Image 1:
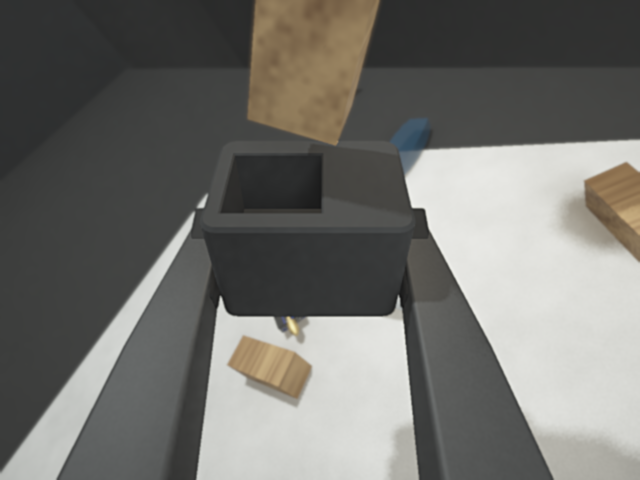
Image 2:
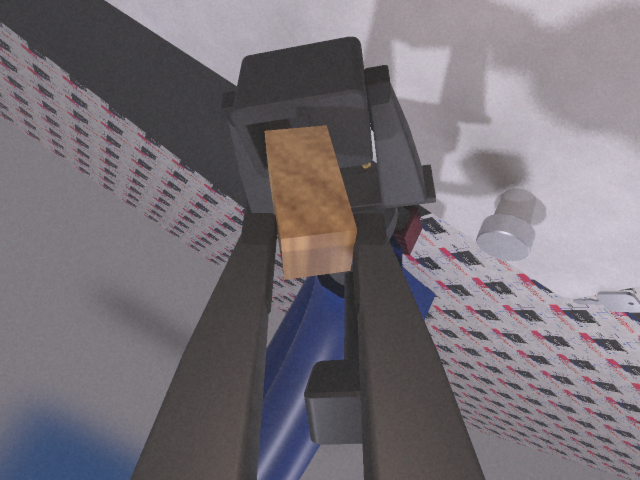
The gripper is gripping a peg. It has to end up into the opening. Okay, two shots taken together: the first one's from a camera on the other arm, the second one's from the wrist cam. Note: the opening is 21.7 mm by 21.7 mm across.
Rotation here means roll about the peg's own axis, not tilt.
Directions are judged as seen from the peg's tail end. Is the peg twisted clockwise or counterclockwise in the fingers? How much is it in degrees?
2° clockwise

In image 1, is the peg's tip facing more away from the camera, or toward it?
Away
